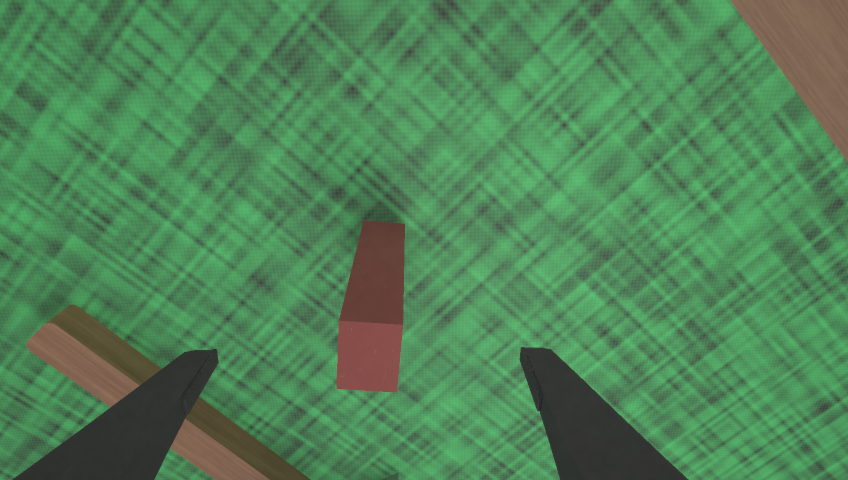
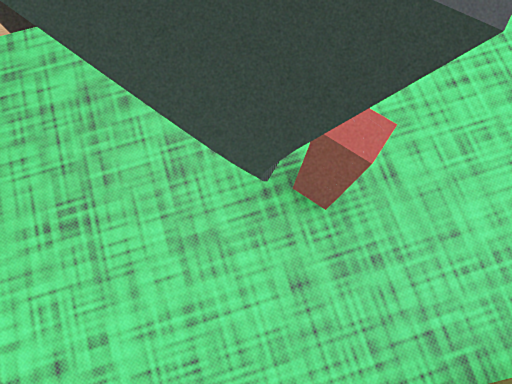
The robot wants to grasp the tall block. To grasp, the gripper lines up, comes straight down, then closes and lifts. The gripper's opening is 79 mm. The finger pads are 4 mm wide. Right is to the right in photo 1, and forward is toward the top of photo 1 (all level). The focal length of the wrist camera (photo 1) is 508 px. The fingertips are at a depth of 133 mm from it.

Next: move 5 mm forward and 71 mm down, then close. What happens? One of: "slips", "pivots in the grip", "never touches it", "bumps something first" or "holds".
never touches it

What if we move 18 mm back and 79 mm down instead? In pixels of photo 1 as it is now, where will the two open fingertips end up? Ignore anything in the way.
[290, 282] and [478, 281]

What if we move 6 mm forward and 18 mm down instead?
[236, 299] and [508, 298]

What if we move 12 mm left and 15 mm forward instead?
[158, 303] and [475, 302]

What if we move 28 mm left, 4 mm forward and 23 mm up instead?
[48, 402] and [416, 398]
